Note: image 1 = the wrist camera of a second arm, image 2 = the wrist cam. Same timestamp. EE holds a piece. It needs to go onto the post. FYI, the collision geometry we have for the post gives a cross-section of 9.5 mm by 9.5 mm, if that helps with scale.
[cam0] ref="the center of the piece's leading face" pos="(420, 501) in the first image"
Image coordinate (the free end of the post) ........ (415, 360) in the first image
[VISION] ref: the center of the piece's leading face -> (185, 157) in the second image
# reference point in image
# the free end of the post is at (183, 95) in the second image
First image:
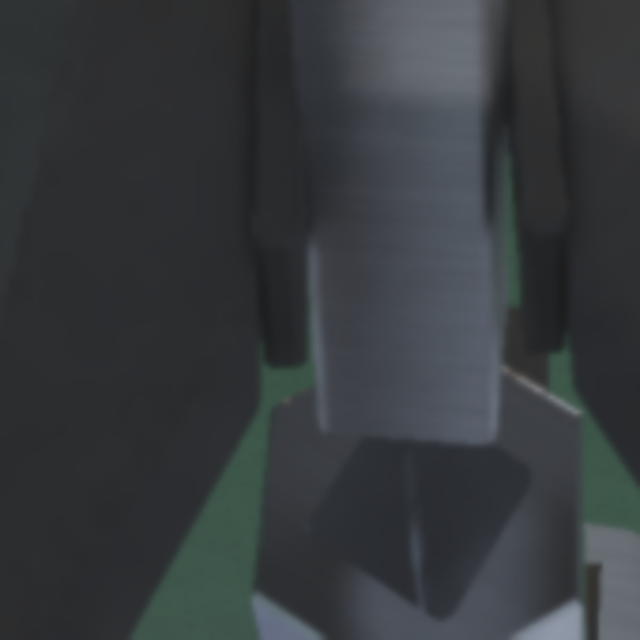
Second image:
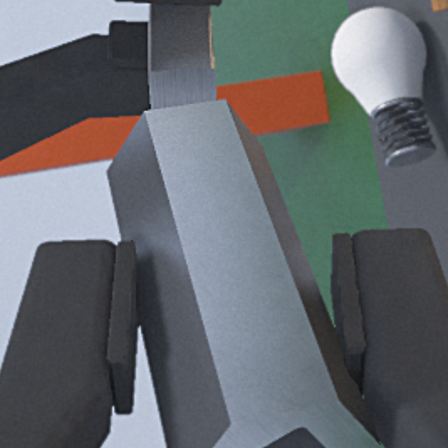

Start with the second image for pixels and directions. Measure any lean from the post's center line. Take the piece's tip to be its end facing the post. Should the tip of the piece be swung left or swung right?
It should be swung right.
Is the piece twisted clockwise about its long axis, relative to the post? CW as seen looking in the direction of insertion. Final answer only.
No
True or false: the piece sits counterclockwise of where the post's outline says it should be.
True.
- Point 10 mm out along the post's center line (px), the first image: (419, 471)
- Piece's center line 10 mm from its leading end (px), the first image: (429, 572)
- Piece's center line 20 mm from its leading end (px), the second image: (219, 268)
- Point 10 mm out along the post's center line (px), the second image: (184, 143)
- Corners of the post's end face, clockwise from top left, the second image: (147, 71), (215, 67), (217, 118), (152, 122)
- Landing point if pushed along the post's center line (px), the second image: (183, 95)
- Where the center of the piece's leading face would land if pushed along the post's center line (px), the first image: (415, 360)
